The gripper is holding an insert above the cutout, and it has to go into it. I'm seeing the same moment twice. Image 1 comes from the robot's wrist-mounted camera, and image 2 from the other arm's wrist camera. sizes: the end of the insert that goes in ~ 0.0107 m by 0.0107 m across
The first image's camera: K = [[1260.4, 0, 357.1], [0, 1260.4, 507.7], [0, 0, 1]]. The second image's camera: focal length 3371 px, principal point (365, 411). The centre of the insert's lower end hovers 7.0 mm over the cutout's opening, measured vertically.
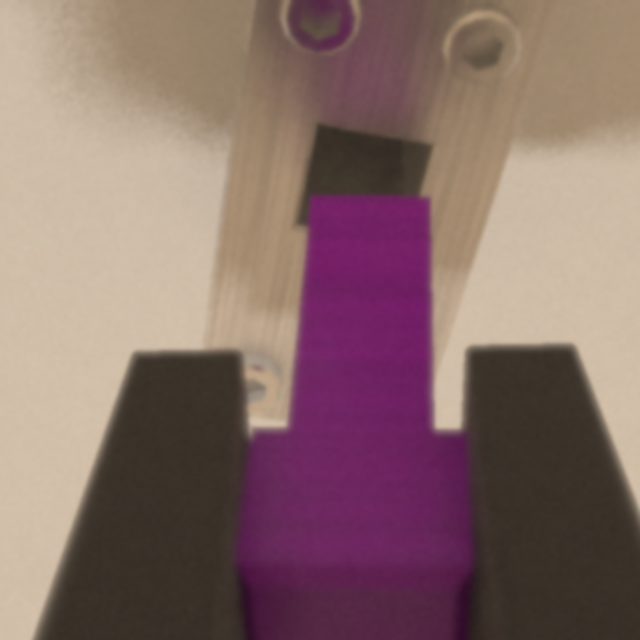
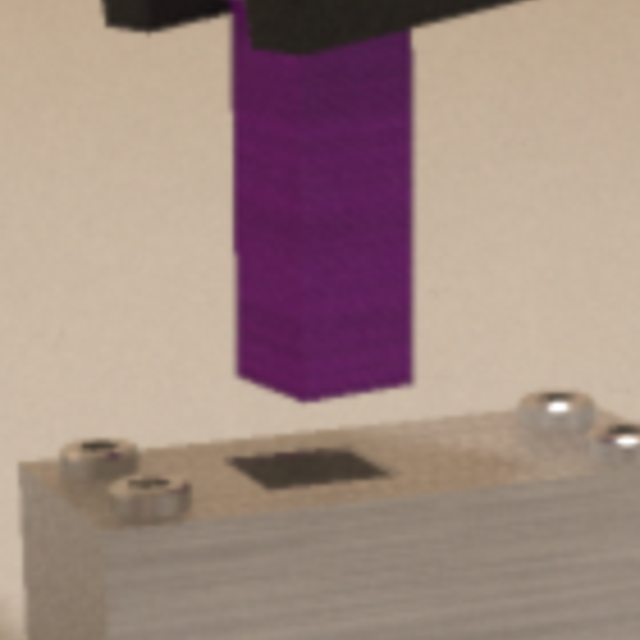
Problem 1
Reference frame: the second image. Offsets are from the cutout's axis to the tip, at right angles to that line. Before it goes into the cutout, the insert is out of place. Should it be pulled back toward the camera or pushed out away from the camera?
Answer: Pulled back
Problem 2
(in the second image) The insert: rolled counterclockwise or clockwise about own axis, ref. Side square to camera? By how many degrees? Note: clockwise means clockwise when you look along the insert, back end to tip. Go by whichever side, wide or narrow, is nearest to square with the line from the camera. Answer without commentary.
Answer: Counterclockwise, 32 degrees
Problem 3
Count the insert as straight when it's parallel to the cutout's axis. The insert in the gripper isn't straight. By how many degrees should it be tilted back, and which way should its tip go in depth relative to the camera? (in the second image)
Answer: 2°, tip toward the camera
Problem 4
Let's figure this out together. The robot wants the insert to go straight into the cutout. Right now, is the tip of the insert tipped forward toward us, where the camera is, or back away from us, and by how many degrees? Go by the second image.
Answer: Back away from us, 2 degrees.
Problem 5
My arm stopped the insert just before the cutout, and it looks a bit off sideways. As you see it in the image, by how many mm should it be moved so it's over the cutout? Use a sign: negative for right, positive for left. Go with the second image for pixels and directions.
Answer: +1 mm
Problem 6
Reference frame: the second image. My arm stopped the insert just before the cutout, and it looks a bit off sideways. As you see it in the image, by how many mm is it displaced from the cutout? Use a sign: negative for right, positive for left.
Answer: -1 mm
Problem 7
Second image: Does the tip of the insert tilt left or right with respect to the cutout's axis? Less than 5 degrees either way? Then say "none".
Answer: none
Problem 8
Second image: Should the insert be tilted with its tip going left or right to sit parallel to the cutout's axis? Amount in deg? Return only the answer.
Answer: Right, 1 degree
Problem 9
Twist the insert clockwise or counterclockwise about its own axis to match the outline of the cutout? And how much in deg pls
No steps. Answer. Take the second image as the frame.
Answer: Clockwise, 12 degrees
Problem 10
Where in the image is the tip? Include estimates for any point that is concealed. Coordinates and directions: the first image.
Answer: (371, 246)
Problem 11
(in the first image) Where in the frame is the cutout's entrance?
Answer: (363, 188)
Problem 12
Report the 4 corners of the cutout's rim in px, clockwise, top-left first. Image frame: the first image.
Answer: (316, 126), (434, 148), (407, 246), (296, 227)
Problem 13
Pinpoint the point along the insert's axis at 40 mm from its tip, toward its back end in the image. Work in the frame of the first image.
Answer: (357, 574)
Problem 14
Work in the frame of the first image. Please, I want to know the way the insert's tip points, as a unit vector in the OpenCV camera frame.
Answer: [0.03, -0.72, 0.70]
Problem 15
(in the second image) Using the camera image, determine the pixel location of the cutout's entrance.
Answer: (312, 467)
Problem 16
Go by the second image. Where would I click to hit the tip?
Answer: (324, 381)
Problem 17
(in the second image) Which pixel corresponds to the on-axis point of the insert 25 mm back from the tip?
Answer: (321, 83)
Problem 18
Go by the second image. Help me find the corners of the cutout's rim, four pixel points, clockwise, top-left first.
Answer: (228, 460), (351, 446), (398, 474), (272, 488)
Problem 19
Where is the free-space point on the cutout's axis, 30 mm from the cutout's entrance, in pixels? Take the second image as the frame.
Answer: (303, 108)
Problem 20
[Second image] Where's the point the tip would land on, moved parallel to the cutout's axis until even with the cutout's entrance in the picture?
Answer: (326, 462)
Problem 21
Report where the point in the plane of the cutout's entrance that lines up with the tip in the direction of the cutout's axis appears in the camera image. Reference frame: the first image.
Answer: (370, 204)
